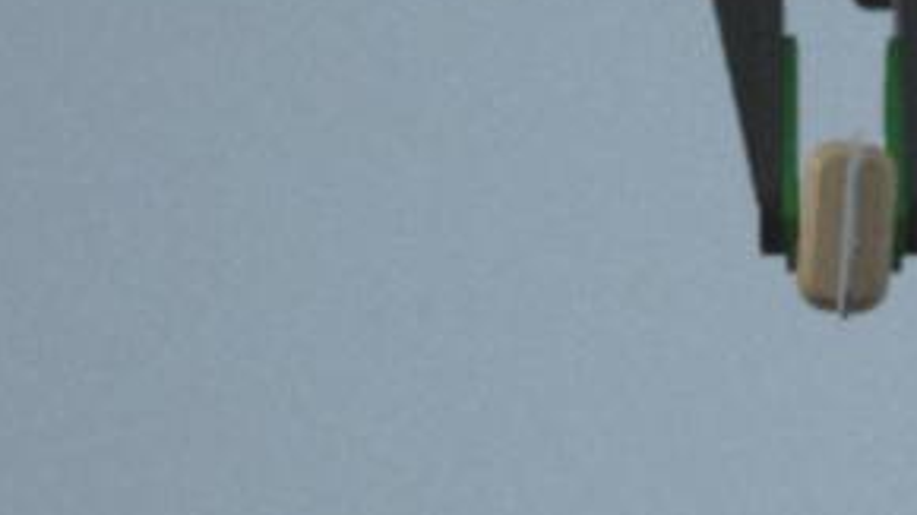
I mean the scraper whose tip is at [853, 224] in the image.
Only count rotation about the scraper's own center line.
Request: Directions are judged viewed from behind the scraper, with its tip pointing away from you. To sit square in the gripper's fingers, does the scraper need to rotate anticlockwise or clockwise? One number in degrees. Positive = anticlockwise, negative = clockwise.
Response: -4.8

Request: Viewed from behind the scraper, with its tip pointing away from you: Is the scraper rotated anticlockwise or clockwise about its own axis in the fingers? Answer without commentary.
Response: anticlockwise

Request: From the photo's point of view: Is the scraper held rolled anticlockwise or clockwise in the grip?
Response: clockwise

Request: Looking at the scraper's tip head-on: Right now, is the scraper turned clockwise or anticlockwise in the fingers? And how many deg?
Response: 4.8 degrees clockwise
